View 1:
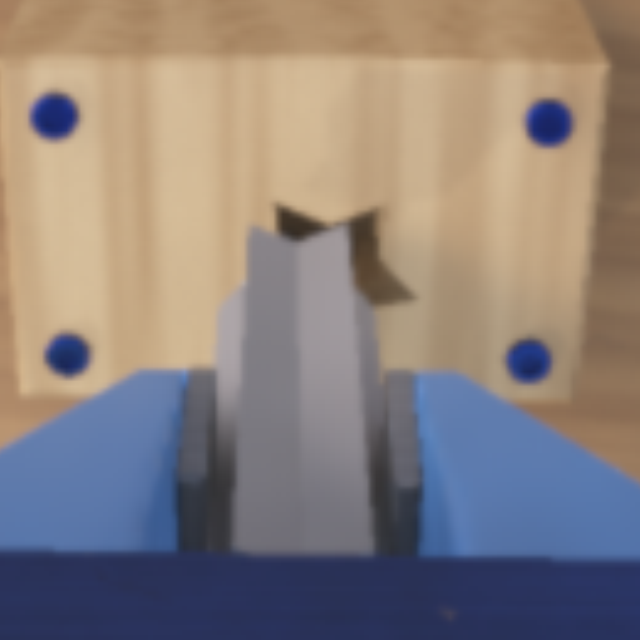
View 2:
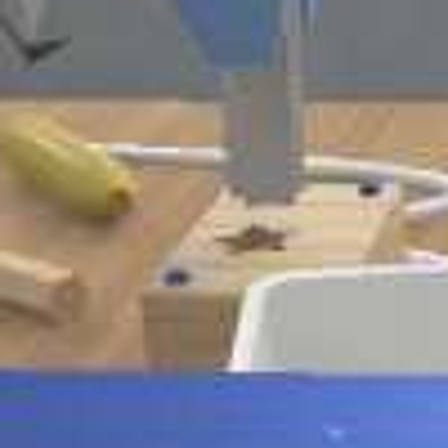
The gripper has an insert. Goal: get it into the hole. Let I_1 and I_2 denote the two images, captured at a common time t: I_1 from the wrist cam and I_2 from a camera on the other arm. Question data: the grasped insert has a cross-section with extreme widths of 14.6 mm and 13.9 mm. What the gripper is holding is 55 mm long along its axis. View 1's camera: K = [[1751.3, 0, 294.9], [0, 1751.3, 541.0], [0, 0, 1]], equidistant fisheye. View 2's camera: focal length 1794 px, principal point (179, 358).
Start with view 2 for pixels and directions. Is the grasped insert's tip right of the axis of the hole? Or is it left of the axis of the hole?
right

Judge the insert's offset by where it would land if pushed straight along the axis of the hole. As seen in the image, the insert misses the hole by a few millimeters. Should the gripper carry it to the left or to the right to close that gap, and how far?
To the left, 3 mm

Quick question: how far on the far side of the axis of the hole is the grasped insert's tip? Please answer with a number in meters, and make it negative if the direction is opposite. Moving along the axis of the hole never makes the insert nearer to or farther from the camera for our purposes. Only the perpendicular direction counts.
0.002

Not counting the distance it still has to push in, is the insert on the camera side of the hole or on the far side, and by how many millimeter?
On the far side, 2 mm.
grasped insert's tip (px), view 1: (296, 284)
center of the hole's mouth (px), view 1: (329, 272)
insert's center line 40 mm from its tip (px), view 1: (300, 509)
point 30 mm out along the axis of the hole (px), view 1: (333, 432)
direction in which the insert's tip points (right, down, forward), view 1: [-0.01, -0.54, 0.84]
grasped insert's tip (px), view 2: (268, 196)
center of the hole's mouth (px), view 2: (255, 239)
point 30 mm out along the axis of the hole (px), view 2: (240, 82)
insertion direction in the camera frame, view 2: [0.11, 0.91, 0.40]
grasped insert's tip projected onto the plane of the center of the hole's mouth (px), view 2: (271, 233)
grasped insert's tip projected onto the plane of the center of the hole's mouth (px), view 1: (297, 251)

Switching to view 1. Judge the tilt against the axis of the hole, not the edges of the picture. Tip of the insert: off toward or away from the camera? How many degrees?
Away, 2°

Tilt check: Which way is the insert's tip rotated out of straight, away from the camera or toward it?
The tip is rotated 2° away from the camera.
